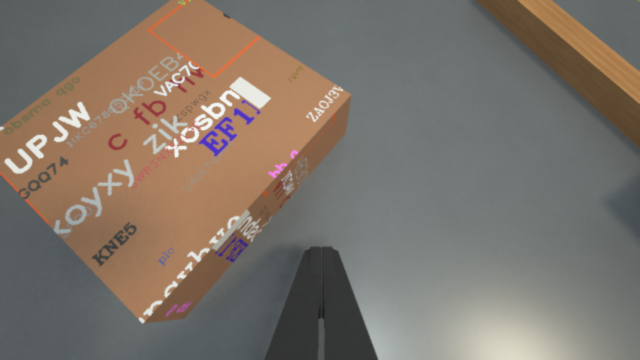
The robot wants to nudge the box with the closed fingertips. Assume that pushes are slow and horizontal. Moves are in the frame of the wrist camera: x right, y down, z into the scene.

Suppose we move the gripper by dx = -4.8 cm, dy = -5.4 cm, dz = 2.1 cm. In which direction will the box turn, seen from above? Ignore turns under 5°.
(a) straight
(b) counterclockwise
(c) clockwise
b

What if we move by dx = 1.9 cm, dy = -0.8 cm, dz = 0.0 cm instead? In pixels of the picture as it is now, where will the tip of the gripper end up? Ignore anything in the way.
(358, 235)

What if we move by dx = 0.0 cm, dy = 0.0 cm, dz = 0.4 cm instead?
(321, 250)

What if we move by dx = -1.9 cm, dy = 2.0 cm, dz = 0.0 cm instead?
(284, 291)

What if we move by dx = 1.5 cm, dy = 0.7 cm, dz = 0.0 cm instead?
(349, 265)

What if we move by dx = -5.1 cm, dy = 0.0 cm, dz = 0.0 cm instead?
(221, 251)

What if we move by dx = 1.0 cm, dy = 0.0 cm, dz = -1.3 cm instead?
(341, 258)
